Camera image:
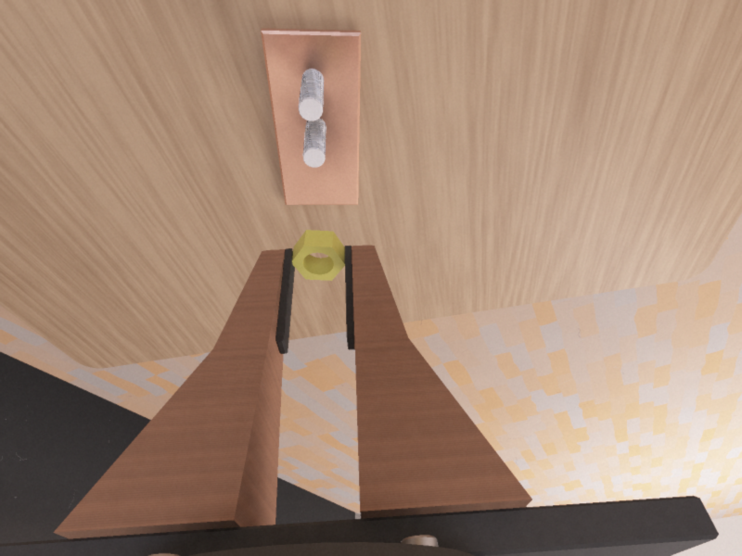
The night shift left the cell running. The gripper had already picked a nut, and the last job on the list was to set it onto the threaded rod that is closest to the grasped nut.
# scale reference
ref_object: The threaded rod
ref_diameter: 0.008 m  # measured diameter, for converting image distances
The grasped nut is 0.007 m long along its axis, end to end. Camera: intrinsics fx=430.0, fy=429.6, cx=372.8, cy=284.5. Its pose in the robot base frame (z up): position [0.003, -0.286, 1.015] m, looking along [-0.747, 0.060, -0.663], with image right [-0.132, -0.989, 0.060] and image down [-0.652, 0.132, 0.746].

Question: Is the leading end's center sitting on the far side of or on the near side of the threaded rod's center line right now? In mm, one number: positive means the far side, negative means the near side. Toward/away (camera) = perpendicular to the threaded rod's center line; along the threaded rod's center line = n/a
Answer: -1
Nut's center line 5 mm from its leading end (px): (318, 259)
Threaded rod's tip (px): (313, 158)

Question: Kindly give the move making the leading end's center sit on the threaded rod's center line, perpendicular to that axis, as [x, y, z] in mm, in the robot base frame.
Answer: [0.3, 3.2, 0.0]

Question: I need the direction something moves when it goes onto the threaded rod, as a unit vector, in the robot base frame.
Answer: [0.00, 0.00, -1.00]

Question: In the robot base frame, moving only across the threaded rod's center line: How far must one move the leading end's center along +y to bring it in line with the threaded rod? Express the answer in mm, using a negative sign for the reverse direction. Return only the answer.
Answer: 3

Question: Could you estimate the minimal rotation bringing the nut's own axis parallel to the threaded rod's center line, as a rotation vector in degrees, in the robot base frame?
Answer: [3, -1, 0]

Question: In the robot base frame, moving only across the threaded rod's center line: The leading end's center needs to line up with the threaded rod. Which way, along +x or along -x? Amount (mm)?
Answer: 0 mm
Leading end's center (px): (320, 247)
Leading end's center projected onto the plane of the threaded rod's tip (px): (323, 157)
